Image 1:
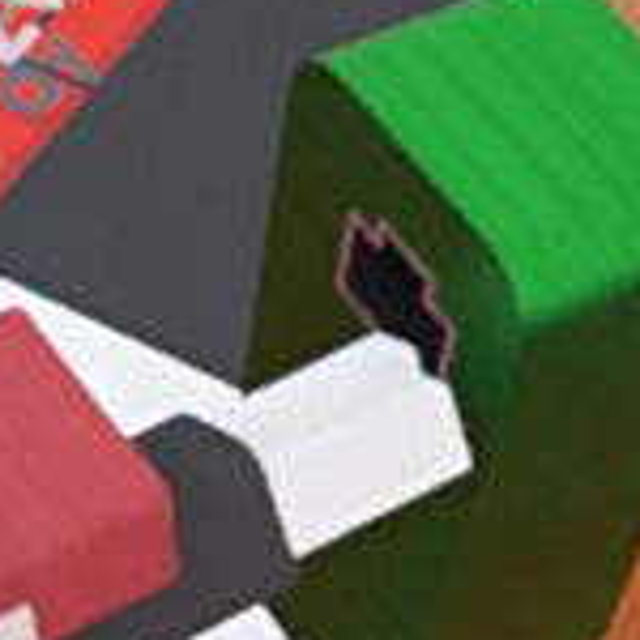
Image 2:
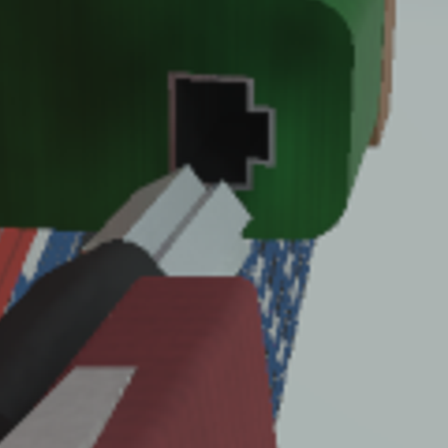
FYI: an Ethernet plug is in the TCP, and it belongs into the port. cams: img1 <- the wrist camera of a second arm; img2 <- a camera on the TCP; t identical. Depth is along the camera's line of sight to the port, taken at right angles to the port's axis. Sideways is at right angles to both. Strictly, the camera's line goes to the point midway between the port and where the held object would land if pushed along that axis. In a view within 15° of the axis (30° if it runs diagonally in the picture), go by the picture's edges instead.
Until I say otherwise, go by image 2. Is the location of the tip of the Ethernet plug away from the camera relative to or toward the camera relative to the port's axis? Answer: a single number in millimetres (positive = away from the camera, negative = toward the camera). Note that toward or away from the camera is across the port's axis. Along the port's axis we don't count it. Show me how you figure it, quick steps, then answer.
Image 2: tip at (195, 219), port at (211, 132)
Image 1: tip at (418, 406), port at (394, 307)
Let g be the gap along the axis, d the offset away from image 2's camera, and s the offset to the right in image 2
s ≈ 3.3 mm
In image 2 it looks 8.4 mm out along the axis: 0.54 g + 0.84 d - 0.02 s = 8.4
In image 1 it looks 1.2 mm out along the axis: 0.89 g - 0.05 d - 0.46 s = 1.2
Solving: g = 3.5 mm, d = 7.8 mm
Final answer: 7.8

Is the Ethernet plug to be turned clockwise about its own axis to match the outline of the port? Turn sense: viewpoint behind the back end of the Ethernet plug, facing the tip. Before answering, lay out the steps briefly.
Across its tip, its midline runs from (162, 177) to (227, 261)
Matched to the port, that would run from (195, 171) to (195, 266)
So it's rolled about 36° counterclockwise
Final answer: Yes
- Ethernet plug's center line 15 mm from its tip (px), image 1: (241, 495)
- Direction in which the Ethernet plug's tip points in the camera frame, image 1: [0.88, -0.42, 0.22]
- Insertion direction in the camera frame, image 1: [0.88, -0.36, 0.30]
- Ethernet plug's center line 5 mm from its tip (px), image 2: (174, 247)
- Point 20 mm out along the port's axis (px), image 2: (140, 242)
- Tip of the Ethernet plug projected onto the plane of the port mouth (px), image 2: (206, 201)
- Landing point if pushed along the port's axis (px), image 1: (457, 389)

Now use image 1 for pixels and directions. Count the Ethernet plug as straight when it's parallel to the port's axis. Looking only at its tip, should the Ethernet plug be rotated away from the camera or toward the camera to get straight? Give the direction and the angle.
Away from the camera, 5°

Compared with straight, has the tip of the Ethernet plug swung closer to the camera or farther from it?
closer

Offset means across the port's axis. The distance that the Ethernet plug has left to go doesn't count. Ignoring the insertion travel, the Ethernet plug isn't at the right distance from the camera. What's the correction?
Move it farther from the camera.
